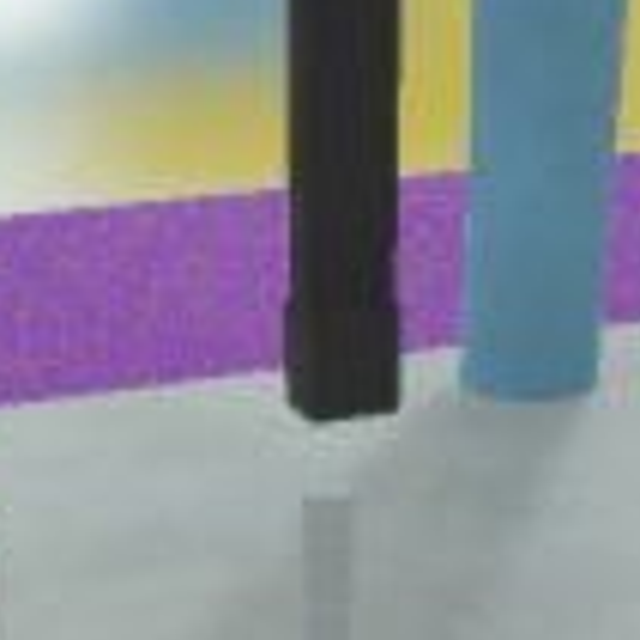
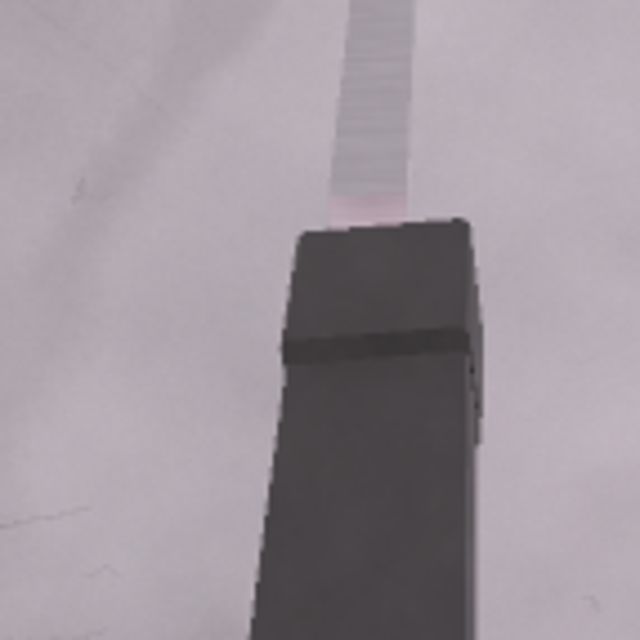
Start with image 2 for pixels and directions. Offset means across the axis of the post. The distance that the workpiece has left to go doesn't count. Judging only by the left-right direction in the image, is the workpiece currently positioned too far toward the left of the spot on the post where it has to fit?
No
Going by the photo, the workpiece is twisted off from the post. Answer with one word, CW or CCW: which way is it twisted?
CCW
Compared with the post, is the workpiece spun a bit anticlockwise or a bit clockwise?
anticlockwise
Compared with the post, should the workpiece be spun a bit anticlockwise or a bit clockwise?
clockwise
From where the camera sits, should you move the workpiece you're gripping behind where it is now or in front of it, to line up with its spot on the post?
Behind
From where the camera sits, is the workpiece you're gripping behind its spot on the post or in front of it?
In front
